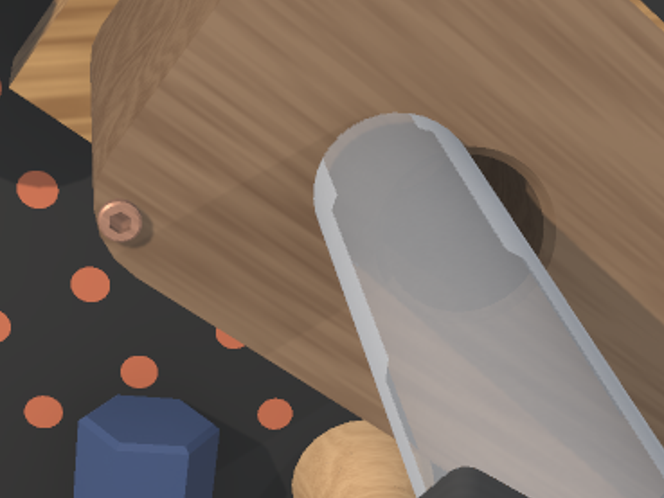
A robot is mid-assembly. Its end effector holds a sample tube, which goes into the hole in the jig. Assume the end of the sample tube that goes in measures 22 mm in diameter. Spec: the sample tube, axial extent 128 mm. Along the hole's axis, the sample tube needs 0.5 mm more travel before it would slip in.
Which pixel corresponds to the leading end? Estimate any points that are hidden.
[395, 191]

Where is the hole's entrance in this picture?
[467, 238]

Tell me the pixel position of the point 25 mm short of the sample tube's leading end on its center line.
[431, 264]

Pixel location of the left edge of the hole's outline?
[385, 246]

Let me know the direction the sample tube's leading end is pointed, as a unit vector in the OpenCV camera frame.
[-0.26, -0.52, 0.81]

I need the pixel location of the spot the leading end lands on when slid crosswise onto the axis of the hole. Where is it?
[467, 239]

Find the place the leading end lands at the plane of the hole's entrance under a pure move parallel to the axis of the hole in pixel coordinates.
[394, 190]

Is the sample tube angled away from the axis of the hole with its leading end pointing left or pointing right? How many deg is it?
1 degree right

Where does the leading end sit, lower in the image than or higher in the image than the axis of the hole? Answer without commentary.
higher

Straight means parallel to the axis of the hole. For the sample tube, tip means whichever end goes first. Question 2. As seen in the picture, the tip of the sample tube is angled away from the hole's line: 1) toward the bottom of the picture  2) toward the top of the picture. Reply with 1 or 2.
2

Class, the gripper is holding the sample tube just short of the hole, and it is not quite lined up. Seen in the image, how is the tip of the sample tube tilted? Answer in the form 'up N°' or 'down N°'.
up 2°

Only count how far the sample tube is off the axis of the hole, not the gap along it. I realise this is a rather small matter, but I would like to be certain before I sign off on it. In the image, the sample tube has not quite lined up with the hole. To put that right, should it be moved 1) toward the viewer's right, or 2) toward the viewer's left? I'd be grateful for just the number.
1

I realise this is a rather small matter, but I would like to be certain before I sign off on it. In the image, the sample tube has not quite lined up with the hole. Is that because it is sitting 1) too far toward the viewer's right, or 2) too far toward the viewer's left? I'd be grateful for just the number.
2
